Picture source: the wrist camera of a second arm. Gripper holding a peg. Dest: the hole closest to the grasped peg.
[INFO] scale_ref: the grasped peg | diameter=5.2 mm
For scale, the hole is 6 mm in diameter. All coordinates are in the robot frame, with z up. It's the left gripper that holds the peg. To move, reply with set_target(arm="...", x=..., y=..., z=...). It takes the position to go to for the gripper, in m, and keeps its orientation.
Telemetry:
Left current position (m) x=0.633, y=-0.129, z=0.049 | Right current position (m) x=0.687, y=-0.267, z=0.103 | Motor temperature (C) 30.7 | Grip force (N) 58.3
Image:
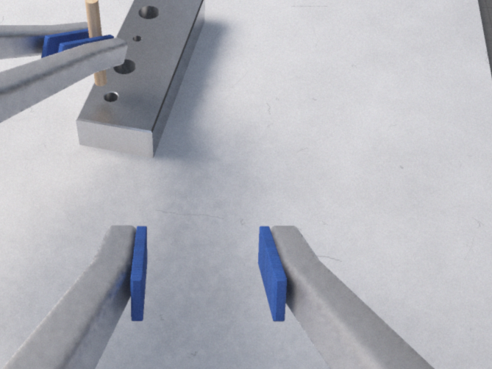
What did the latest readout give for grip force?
58.3 N

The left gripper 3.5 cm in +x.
set_target(arm="left", x=0.668, y=-0.129, z=0.049)
